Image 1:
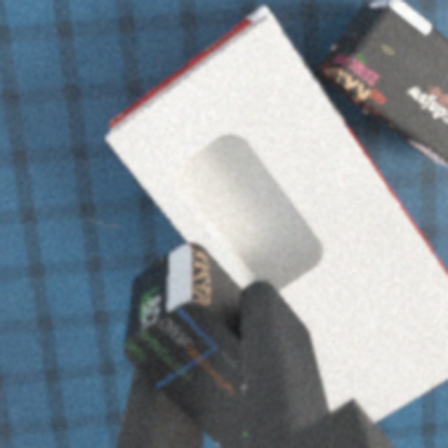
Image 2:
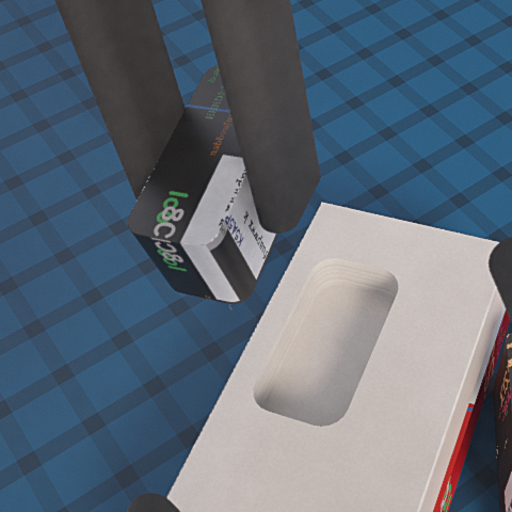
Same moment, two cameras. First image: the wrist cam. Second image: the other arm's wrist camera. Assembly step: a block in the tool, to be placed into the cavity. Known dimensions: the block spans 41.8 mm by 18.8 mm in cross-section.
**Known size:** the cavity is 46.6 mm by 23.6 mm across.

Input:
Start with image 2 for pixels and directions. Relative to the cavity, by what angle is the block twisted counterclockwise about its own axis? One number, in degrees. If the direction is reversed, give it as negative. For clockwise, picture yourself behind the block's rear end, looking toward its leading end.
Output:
+1
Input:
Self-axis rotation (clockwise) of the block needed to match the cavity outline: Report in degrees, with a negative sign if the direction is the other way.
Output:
+1
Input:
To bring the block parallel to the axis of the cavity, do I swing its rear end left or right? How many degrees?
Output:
Right, 7°
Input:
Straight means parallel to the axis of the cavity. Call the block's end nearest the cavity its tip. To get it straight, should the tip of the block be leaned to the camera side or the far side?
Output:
Lean it 5° to the camera side.
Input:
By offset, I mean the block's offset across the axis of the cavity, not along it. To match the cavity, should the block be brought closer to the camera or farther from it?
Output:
Closer
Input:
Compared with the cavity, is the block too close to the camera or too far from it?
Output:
Too far
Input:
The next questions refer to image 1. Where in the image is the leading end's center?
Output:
(219, 324)
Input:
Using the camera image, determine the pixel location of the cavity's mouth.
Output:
(250, 216)
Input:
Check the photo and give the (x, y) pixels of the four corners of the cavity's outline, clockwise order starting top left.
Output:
(164, 175), (235, 124), (332, 256), (263, 302)
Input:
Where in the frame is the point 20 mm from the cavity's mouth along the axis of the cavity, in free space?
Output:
(253, 242)
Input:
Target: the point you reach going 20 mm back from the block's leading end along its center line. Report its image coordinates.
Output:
(224, 385)
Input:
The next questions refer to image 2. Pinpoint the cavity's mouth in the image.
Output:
(328, 336)
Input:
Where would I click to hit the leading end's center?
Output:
(243, 212)
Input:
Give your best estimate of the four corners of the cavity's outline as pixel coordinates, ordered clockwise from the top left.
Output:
(320, 253), (405, 274), (338, 432), (244, 403)
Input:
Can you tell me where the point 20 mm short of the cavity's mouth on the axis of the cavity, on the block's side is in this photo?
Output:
(318, 287)
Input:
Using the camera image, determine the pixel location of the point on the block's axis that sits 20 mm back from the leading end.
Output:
(213, 153)
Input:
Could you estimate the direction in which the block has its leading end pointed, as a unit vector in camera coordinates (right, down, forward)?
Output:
[0.20, 0.55, 0.81]
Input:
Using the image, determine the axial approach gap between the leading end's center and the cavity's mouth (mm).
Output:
45.2 mm
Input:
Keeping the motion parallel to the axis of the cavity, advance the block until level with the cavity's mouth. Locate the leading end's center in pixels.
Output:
(277, 333)
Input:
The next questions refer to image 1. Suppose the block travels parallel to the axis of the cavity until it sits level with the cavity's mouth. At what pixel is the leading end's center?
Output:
(220, 249)
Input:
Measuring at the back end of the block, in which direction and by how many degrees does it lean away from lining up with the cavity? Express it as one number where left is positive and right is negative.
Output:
-2°
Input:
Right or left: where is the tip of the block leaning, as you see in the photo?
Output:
left
